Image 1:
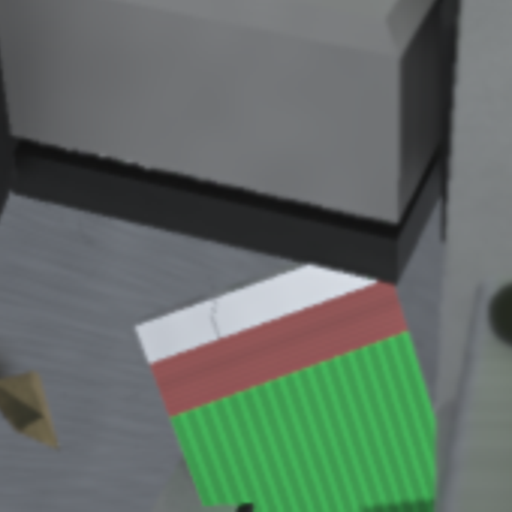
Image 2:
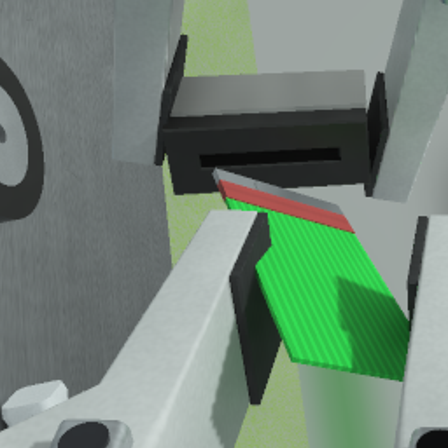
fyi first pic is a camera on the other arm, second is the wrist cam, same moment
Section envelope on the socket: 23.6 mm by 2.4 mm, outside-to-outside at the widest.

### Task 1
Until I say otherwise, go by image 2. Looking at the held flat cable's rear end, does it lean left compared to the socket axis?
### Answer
No

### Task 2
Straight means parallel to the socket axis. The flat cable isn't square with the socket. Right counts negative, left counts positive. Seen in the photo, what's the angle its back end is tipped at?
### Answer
-15.8°

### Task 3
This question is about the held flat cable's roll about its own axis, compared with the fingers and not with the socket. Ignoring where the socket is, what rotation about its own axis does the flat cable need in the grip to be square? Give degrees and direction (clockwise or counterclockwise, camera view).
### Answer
30.2° counterclockwise

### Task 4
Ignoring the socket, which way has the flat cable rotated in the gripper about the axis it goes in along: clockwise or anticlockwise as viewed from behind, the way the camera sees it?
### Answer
clockwise

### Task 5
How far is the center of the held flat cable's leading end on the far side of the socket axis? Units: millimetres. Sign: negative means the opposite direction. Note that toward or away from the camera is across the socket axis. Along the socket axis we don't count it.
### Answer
0

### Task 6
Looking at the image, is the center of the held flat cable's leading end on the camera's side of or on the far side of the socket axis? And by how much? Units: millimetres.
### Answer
0 mm

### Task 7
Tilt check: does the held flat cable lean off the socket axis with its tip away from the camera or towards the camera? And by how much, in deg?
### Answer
5.1° away

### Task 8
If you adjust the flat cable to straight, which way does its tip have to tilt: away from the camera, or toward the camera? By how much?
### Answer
Toward the camera, 5.1 degrees

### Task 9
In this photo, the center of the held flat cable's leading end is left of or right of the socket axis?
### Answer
Right

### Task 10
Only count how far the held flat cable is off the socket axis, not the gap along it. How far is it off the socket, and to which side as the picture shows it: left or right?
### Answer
2 mm to the right

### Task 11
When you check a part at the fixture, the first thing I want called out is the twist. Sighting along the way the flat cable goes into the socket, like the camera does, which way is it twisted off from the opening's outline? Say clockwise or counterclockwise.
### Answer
clockwise

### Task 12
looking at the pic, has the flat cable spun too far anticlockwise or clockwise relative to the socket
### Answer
clockwise

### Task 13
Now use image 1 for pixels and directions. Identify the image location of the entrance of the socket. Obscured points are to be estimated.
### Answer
x=232, y=192

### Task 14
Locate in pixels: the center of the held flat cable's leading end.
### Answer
x=258, y=279

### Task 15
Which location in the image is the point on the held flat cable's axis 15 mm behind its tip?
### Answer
x=304, y=413

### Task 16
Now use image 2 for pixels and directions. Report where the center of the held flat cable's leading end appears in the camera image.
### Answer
x=277, y=190

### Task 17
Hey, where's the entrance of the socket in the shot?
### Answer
x=270, y=158

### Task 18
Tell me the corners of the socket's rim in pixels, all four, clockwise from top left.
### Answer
x=198, y=156, x=338, y=148, x=339, y=160, x=201, y=168

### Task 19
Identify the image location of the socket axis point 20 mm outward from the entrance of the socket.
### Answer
x=261, y=220

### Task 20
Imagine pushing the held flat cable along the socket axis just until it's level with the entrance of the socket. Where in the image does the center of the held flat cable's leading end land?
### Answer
x=280, y=161

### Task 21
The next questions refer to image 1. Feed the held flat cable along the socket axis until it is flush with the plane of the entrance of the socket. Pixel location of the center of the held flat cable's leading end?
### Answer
x=255, y=191
